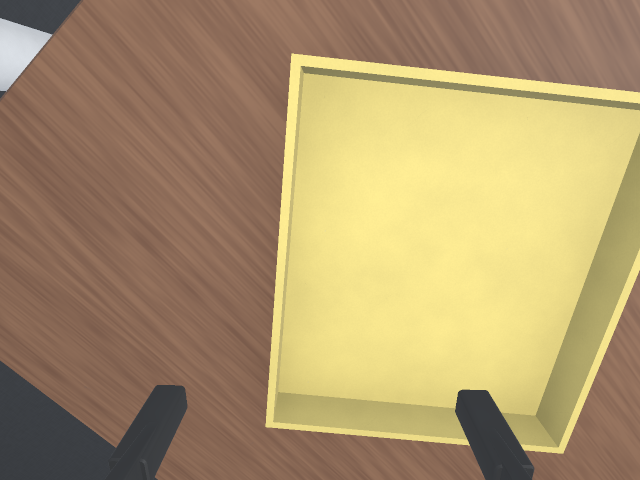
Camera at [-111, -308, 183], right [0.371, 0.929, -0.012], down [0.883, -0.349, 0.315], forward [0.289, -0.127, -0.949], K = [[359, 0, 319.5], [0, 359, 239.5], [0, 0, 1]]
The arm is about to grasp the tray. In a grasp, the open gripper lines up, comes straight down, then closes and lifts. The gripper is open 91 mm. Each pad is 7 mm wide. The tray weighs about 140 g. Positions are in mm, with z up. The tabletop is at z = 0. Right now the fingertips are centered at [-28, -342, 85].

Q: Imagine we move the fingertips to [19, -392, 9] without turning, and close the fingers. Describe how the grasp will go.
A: It's held firmly, and lifts cleanly.

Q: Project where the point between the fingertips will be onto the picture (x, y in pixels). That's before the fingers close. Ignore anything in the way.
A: [273, 389]

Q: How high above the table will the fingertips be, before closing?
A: 9 mm

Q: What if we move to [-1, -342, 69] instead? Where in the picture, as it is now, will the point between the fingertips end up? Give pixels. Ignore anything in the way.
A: [346, 421]

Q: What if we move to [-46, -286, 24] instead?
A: [420, 238]
